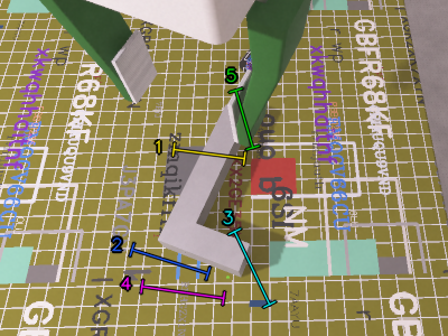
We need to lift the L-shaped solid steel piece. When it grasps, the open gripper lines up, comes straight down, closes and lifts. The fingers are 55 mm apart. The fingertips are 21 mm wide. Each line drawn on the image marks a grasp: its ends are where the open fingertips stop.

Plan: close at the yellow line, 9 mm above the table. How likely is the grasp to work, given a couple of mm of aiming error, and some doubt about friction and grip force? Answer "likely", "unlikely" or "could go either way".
likely
